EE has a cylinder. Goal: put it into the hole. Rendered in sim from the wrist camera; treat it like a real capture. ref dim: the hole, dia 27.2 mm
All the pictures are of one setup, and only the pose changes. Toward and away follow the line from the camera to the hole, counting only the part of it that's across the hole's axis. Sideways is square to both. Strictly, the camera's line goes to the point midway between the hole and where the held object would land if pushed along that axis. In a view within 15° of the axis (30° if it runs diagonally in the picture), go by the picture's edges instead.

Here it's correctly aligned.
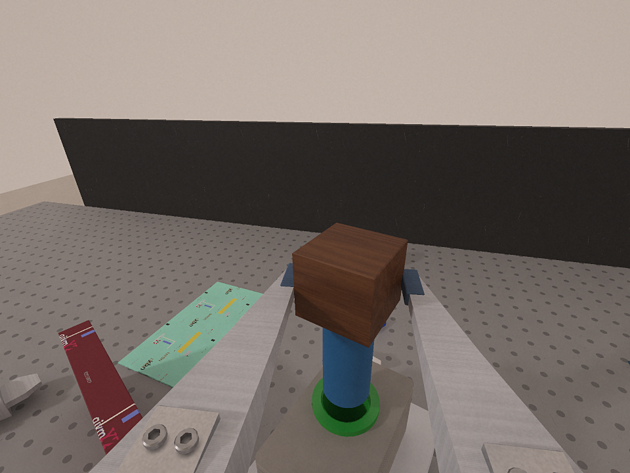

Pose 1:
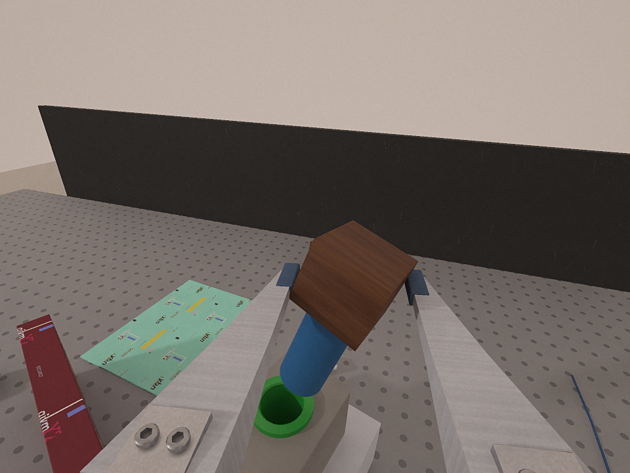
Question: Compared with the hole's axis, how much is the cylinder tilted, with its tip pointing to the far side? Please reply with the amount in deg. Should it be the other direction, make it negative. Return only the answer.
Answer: 5
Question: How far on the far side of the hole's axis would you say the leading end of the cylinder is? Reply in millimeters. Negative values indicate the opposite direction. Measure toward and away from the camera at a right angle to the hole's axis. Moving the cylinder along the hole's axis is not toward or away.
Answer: -2

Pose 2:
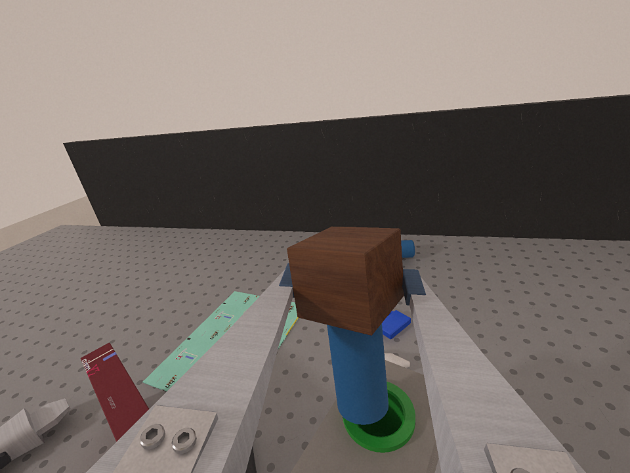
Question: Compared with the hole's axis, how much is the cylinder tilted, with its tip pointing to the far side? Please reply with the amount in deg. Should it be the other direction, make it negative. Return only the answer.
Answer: -12
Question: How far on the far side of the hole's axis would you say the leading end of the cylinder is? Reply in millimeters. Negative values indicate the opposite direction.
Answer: -4

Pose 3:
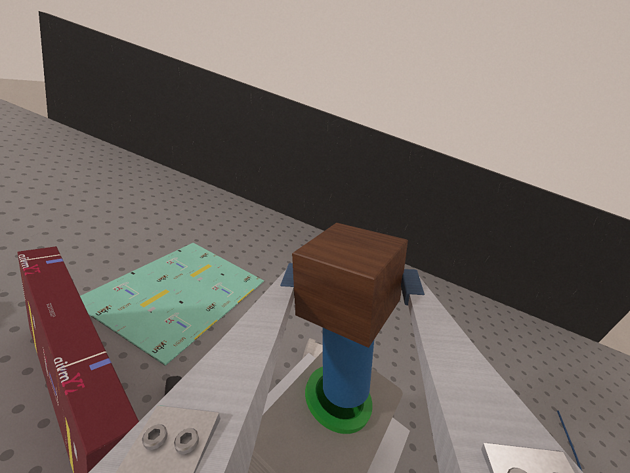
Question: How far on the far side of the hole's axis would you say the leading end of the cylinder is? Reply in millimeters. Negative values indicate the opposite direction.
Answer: 3

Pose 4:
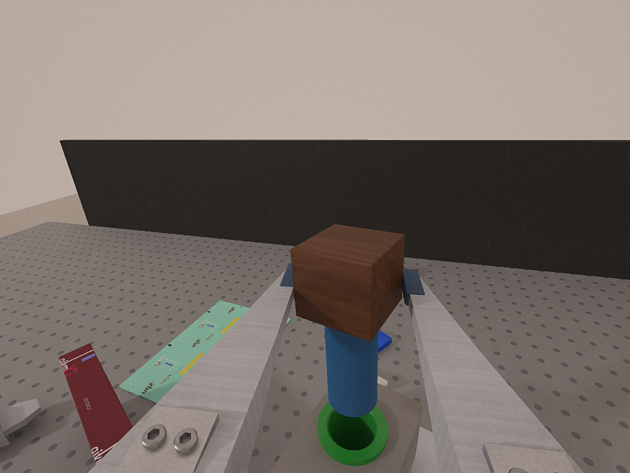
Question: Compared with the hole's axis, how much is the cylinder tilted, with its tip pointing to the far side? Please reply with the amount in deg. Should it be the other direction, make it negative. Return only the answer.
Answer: -3
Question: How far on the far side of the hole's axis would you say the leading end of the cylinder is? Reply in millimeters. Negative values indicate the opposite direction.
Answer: 2

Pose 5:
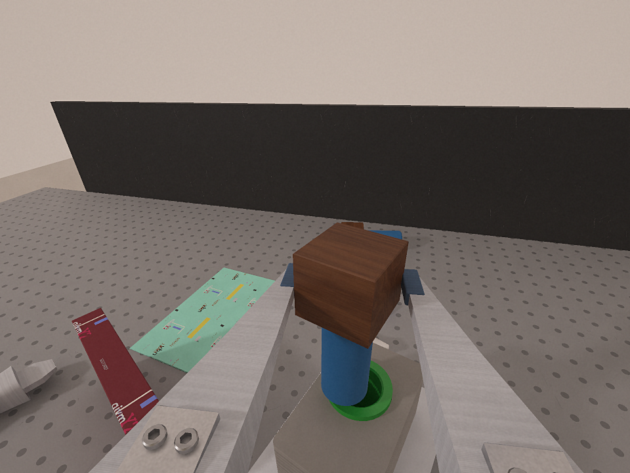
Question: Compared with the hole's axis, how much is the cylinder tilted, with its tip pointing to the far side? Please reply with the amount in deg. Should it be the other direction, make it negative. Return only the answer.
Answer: -2
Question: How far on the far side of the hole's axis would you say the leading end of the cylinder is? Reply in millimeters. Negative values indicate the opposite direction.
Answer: -6

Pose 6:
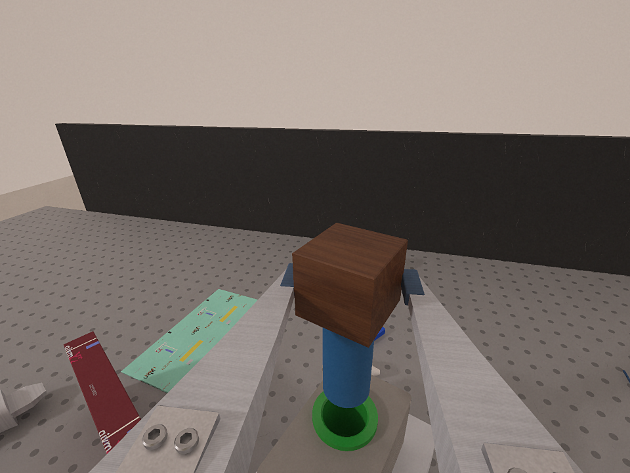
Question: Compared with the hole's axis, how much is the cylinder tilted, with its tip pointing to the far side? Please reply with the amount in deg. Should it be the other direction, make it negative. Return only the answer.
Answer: 0
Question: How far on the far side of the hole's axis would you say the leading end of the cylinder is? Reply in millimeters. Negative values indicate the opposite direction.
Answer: 0

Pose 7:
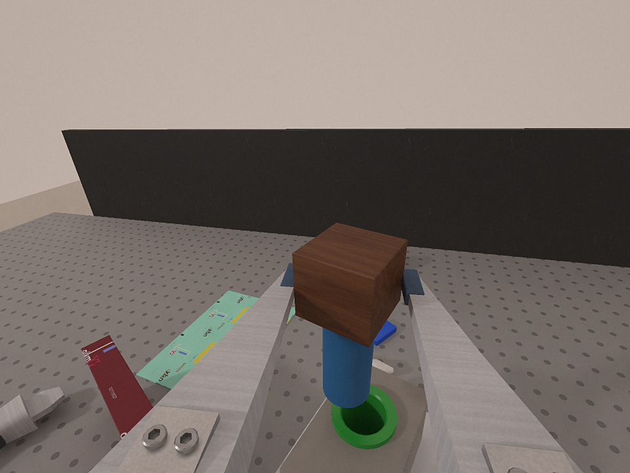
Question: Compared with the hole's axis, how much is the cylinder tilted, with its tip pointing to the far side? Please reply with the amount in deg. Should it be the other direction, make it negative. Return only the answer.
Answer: 0
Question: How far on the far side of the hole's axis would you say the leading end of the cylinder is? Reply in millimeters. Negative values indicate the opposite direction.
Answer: -2
